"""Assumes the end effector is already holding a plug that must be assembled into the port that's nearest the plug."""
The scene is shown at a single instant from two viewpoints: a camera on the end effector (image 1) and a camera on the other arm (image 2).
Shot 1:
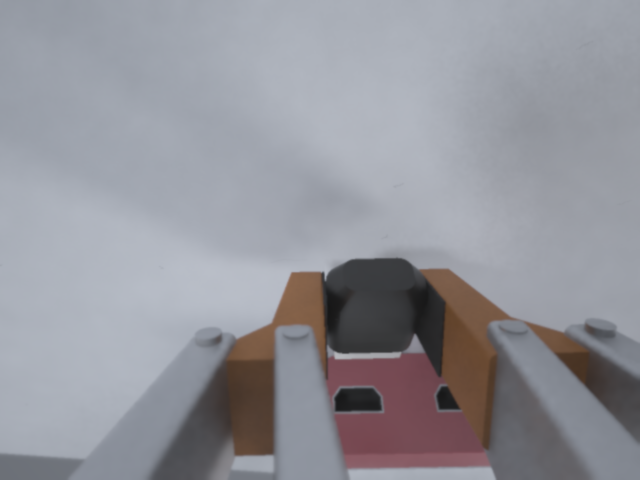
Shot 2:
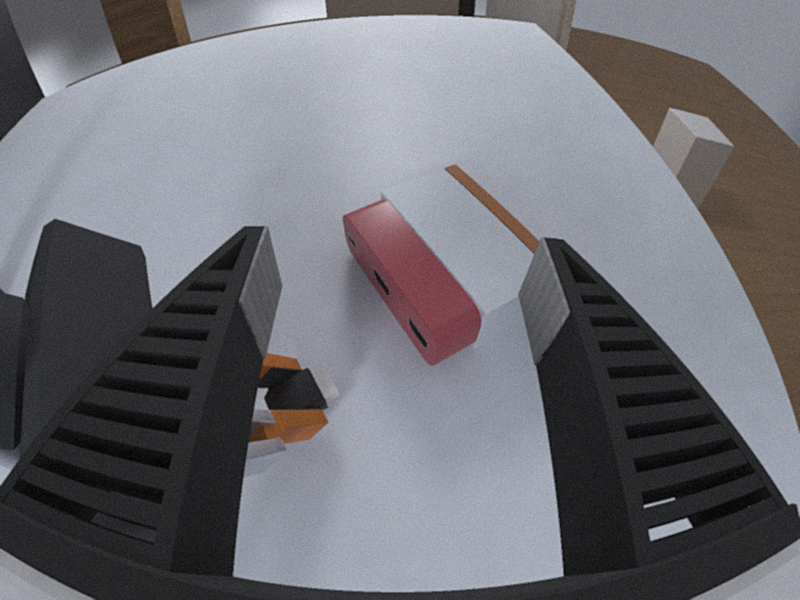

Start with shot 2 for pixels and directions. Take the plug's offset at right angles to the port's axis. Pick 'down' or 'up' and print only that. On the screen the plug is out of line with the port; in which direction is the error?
down
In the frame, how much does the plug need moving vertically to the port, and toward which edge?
0.8 mm, toward the top edge
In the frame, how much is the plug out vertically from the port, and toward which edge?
0.8 mm, toward the bottom edge
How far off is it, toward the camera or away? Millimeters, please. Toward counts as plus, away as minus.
+0.8 mm
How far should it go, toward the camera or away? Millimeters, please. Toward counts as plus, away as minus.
-0.8 mm
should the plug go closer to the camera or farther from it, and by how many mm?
farther from the camera, 0.8 mm
